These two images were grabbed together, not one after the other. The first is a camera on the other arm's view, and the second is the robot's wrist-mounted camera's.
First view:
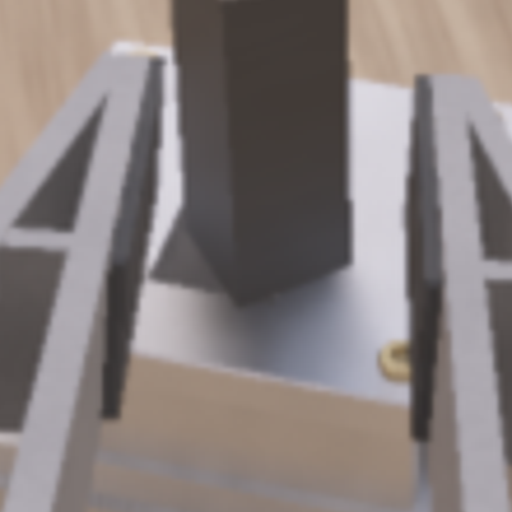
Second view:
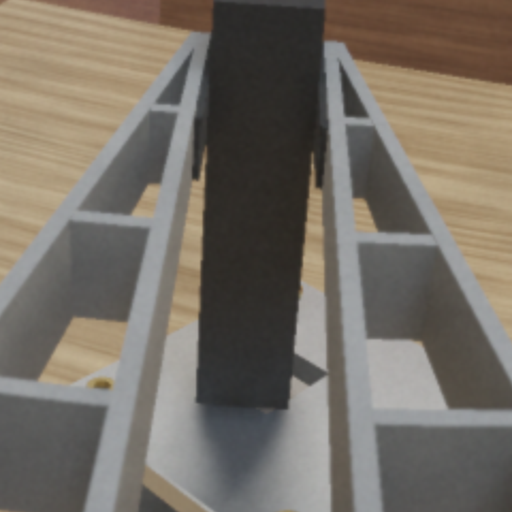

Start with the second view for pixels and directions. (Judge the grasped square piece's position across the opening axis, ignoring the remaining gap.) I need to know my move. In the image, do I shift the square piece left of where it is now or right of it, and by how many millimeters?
Right of it, 3 mm
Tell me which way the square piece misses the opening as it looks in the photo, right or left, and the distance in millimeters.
Left, 3 millimeters
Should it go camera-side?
No.
